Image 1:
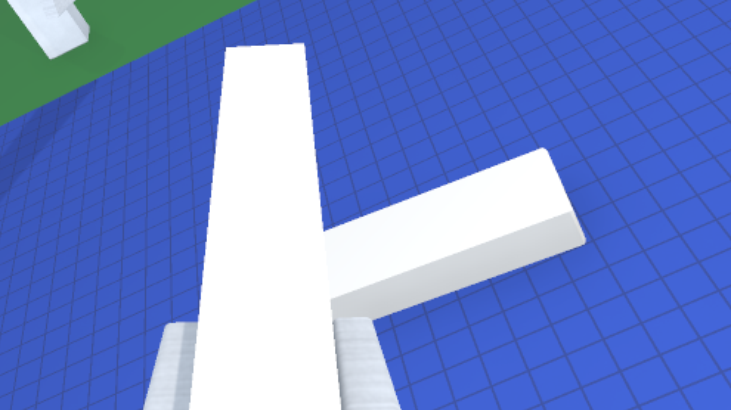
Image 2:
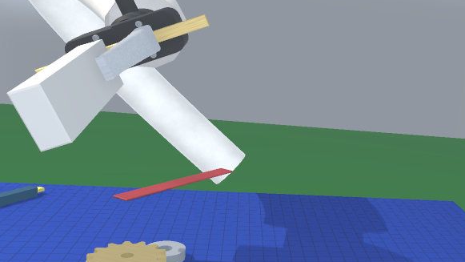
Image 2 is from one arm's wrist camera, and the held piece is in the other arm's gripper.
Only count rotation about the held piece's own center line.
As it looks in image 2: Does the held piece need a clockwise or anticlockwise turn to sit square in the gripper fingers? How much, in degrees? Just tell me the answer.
anticlockwise, 2 degrees

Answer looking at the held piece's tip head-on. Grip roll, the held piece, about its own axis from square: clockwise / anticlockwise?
clockwise

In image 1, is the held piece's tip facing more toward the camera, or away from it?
away

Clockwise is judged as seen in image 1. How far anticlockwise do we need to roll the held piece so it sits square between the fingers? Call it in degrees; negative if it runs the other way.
-2

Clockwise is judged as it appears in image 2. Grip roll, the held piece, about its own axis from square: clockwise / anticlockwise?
clockwise
